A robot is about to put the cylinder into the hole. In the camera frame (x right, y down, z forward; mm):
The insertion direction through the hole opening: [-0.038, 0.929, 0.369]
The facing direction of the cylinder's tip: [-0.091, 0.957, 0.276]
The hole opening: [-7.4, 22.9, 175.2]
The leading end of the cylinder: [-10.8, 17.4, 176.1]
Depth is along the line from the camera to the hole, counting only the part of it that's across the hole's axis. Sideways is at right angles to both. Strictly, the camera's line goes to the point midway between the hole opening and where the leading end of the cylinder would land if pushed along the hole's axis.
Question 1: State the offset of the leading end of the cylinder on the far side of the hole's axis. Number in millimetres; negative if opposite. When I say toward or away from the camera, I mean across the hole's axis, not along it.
3
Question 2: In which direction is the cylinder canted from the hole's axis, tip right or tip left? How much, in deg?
3° left
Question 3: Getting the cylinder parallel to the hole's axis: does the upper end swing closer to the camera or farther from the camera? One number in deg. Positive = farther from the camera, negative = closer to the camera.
-5
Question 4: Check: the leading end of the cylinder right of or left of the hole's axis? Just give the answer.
left
